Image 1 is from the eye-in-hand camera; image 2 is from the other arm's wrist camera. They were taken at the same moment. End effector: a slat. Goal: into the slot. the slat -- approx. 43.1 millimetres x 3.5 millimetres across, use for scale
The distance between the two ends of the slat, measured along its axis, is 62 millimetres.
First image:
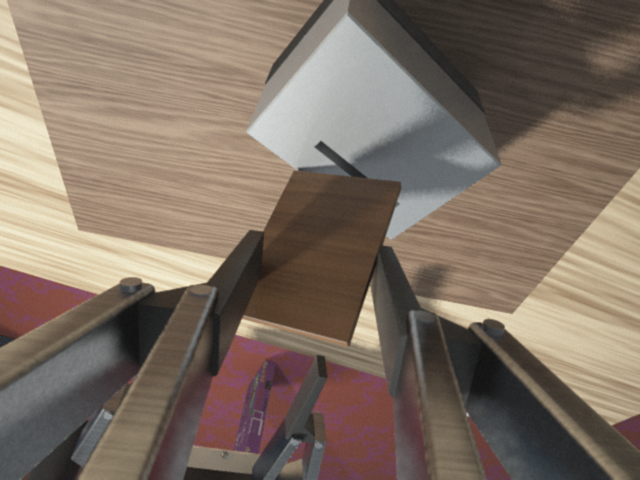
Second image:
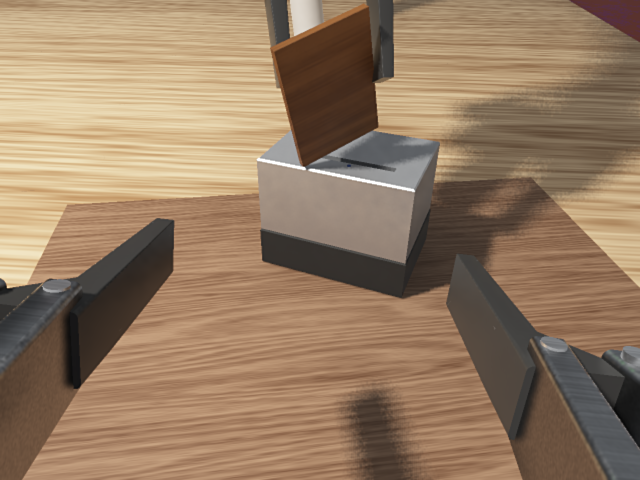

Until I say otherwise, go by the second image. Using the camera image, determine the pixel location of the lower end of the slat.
[339, 145]
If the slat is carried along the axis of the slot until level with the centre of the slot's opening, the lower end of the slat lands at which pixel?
[339, 159]
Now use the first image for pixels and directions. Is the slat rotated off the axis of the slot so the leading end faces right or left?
Right
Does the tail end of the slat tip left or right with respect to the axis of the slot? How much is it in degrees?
14.3° left
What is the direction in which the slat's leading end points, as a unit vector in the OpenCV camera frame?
[0.33, -0.81, 0.48]
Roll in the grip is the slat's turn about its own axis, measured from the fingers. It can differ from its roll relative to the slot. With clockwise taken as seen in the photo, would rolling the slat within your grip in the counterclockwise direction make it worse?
Yes
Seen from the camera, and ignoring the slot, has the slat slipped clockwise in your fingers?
No
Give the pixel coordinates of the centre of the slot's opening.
[359, 176]
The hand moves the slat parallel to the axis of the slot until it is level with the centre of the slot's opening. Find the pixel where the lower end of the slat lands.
[346, 167]
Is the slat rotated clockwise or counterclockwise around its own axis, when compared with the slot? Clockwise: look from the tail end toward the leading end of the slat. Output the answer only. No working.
Counterclockwise
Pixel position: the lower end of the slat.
[345, 178]
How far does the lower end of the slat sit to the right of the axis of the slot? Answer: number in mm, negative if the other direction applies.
-5.2
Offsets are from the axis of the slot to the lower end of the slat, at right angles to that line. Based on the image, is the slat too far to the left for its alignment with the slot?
Yes
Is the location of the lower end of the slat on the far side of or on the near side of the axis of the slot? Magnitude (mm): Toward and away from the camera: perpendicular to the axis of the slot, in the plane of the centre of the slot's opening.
4.3 mm to the near side
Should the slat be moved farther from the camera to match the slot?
Yes
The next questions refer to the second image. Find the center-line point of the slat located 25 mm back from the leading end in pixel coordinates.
[332, 104]
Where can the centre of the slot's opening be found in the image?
[352, 161]
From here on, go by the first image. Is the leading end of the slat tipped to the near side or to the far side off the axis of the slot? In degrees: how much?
14.3° to the near side
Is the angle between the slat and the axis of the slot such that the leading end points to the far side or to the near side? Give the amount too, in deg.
14.3° to the near side
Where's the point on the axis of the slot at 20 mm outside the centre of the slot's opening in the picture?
[357, 209]
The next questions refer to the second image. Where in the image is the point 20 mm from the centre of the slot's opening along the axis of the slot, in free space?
[354, 123]
